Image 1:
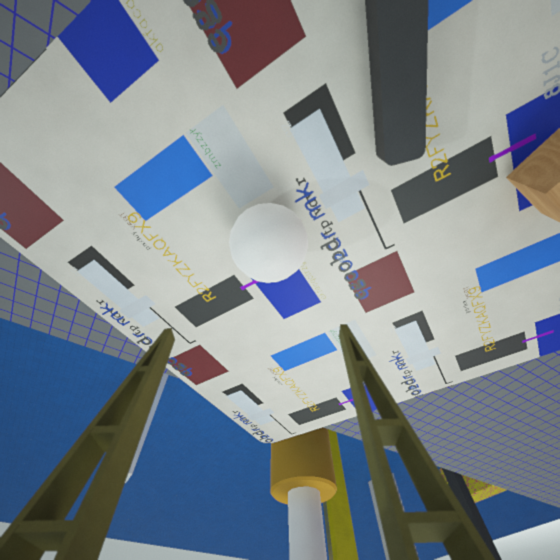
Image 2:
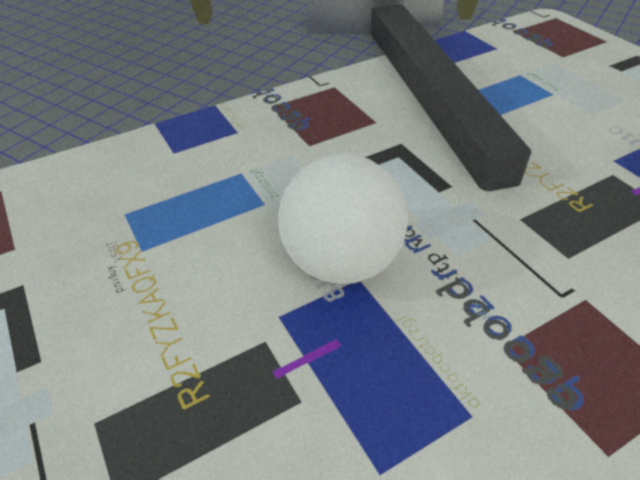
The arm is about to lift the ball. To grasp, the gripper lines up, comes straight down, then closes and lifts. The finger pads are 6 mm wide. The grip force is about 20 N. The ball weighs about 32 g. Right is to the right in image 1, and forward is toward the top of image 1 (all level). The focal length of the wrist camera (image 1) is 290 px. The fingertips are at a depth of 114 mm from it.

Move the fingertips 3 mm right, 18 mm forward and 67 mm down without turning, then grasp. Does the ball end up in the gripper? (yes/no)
no
